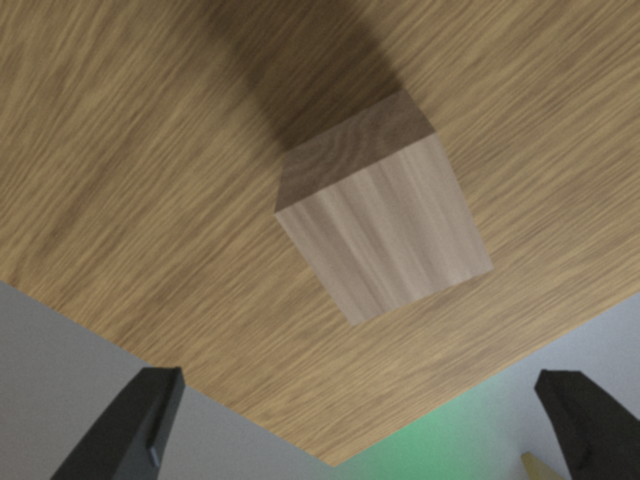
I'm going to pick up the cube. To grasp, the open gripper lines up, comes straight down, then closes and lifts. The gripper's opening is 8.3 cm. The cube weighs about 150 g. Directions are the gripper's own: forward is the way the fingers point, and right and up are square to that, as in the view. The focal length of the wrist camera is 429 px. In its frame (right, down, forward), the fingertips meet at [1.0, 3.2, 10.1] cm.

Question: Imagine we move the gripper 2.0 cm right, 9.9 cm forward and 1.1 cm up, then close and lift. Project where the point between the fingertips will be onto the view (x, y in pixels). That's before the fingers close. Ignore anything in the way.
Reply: [392, 170]

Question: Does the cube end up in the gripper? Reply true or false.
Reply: false

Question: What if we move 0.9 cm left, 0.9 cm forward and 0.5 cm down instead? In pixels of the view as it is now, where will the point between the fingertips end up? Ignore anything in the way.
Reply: [321, 360]

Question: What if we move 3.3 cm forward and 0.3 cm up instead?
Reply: [352, 281]

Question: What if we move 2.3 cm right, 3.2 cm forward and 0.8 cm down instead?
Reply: [425, 311]
